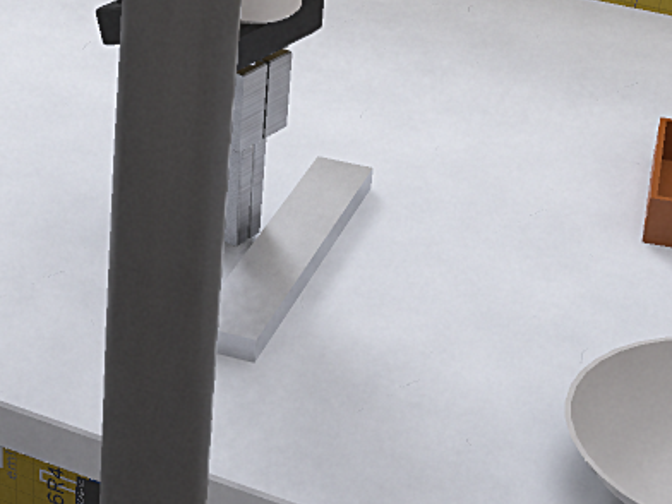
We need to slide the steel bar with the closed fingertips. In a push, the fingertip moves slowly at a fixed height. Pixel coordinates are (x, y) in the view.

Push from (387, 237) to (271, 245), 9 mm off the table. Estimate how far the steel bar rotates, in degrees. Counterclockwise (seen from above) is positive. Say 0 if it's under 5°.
12
